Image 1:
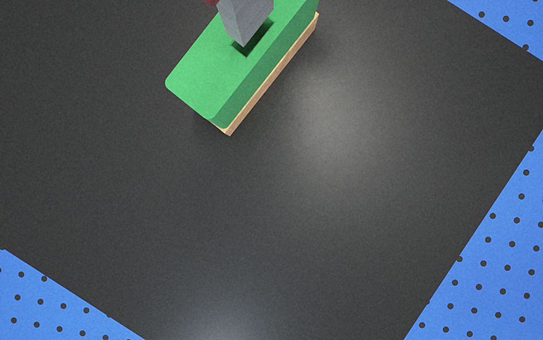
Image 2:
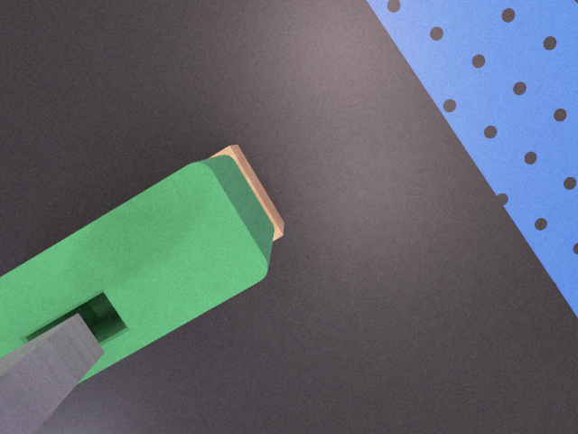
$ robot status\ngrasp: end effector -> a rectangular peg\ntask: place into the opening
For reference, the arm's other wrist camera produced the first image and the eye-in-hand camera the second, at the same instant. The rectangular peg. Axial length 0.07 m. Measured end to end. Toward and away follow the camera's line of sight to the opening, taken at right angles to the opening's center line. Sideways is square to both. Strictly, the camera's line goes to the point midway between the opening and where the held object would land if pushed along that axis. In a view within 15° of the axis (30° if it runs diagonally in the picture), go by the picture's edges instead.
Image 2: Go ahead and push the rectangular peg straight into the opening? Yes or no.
Yes. It's lined up and straight, so guide it straight in.
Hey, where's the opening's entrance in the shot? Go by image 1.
x=252, y=33
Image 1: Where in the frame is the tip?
x=250, y=21
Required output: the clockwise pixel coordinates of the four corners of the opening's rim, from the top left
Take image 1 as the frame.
x=258, y=9, x=274, y=21, x=246, y=57, x=230, y=44
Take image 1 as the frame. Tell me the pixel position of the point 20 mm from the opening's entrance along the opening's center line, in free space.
x=249, y=14
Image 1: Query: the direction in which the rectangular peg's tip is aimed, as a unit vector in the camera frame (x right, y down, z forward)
[0.02, -0.01, 1.00]
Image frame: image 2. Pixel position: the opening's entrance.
x=74, y=333
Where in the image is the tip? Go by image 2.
x=48, y=357
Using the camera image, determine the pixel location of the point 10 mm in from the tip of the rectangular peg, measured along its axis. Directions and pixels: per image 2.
x=23, y=380
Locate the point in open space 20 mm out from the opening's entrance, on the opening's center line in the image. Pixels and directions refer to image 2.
x=32, y=372
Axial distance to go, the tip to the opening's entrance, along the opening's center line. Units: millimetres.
13.2 mm
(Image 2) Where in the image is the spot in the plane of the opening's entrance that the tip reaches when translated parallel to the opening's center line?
x=74, y=333
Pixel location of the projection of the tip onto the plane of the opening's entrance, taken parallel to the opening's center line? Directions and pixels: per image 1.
x=252, y=33
